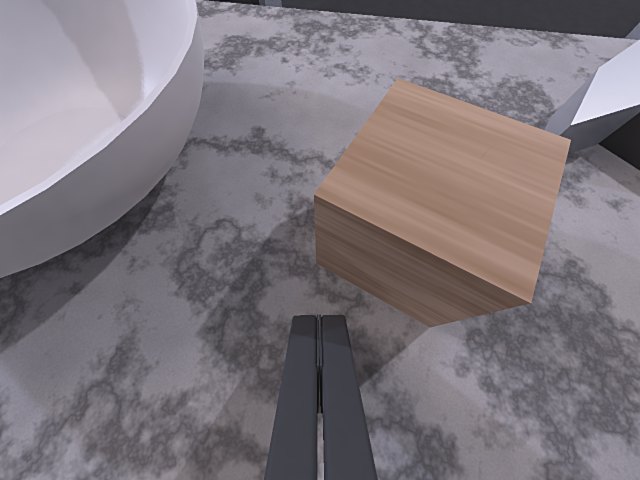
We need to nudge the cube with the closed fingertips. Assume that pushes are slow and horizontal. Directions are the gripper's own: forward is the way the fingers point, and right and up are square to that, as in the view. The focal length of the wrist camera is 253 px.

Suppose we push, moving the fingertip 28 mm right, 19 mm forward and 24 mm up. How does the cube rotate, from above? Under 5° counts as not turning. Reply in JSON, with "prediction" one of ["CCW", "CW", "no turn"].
{"prediction": "no turn"}
